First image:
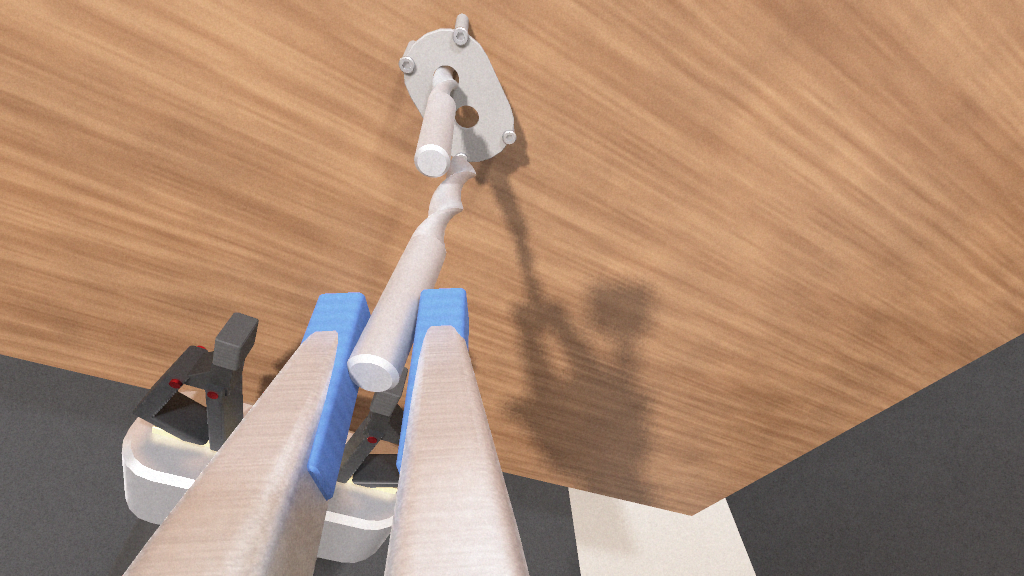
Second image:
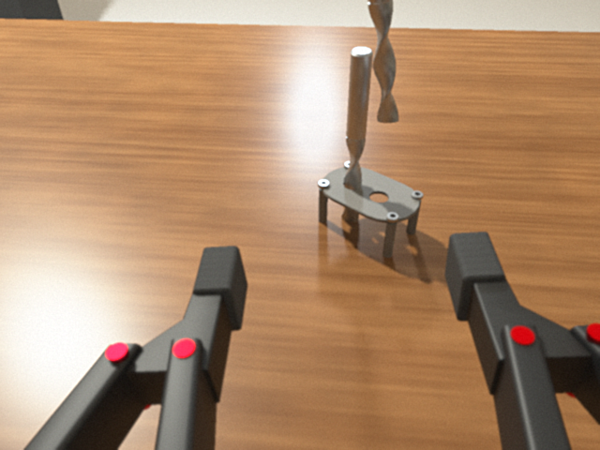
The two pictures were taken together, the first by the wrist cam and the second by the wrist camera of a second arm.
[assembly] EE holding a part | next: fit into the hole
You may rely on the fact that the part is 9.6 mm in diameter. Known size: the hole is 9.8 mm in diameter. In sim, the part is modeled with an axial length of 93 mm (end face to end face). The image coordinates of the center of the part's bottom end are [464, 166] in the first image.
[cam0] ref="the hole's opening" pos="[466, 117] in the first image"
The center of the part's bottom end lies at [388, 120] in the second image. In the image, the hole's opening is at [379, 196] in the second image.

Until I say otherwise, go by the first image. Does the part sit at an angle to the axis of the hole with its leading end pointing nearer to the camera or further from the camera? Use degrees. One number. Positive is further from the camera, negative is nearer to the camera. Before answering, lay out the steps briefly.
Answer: If it were straight, the part would be seen about 27° from end-on
It's seen about 25° from end-on
Its tail end leans 27 - 25 = 2° nearer to the camera, so its leading end points further from the camera
=> +2
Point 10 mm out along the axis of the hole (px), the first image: [466, 127]
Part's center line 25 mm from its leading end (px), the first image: [448, 200]
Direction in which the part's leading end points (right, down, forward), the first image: [0.10, -0.61, 0.79]
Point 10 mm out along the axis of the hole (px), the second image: [381, 180]
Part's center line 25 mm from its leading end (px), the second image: [384, 66]
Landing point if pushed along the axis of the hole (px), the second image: [379, 196]
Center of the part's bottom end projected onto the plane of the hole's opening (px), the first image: [466, 117]
